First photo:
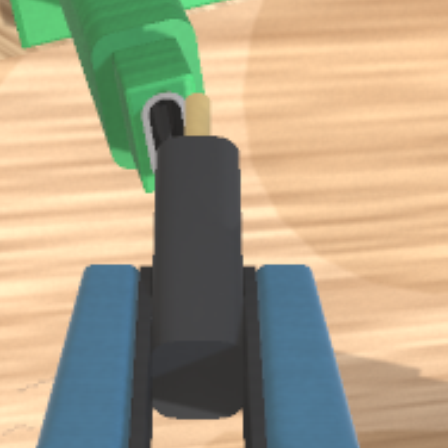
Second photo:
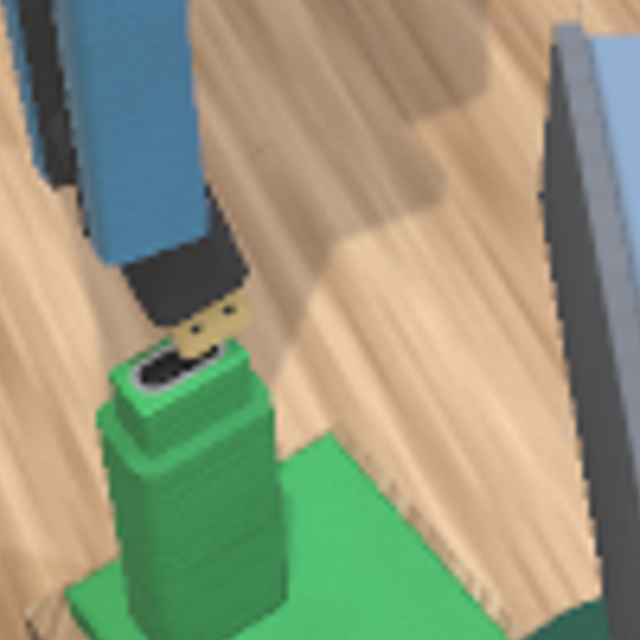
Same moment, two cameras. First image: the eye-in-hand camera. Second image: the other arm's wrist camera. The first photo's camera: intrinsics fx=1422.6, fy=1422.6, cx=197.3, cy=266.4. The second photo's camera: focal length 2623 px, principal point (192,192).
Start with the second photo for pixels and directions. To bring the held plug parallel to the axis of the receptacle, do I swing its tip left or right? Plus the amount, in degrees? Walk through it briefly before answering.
Tip at (218,335)
10 mm back along its center line: (183,266)
If it were straight, that would be at (211,272)
The difference has a component of 27.0 px left
At about 10.49 px/mm, that's 27.0 / 10.49 = 2.6 mm
Its tail end leans asin(2.6 / 10) = 15° that way, so its tip points right
=> left, 15°
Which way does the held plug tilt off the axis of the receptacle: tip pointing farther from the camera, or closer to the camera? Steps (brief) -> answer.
Tip at (218,335)
10 mm back along its center line: (183,266)
If it were straight, that would be at (211,272)
The difference has a component of 11.8 px farther from the camera
At about 8.19 px/mm, that's 11.8 / 8.19 = 1.4 mm
Its tail end leans asin(1.4 / 10) = 8° that way, so its tip points closer to the camera
=> closer
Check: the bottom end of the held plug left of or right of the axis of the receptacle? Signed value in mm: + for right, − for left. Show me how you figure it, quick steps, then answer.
Tip at (218,335), receptacle at (178,361)
Gap along the axis ≈ 4.1 mm
Pushed straight in, it lands at (221,360)
Its miss has a component of 42.6 px right
Scale that way ≈ 10.07 px/mm
Offset = 42.6 / 10.07 = 4.2 mm
=> +4.2
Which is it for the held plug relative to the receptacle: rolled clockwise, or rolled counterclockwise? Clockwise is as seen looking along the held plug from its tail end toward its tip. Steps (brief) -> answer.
Across its tip, its midline runs from (182,357) to (254,313)
Matched to the receptacle, that would run from (185,359) to (251,311)
So it's rolled about 7° clockwise
=> clockwise
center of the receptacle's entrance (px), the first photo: (169,137)
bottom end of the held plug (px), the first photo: (197,123)
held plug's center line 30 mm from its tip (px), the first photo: (197,374)
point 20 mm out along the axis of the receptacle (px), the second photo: (162,234)
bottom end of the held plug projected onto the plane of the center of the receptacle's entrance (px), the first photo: (188,101)
